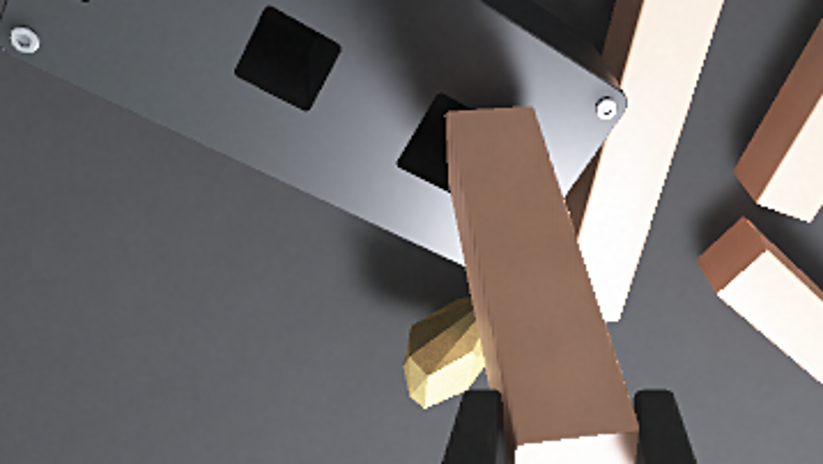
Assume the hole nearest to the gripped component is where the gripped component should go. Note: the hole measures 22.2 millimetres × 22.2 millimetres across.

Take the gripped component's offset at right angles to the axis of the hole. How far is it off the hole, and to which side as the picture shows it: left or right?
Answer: 8.7 mm to the right

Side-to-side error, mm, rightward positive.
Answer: 8.7 mm

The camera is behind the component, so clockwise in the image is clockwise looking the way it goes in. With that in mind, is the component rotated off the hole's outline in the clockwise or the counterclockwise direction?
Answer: It's rotated off in the counterclockwise direction.

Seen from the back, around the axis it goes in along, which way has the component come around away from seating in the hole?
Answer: Counterclockwise

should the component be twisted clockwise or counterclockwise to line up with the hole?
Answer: clockwise

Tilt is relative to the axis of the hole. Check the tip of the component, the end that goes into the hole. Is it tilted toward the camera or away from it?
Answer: Toward the camera

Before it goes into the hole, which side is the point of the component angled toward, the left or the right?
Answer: It's angled toward the right.

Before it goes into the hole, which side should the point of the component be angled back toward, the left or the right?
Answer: It should be angled back toward the left.
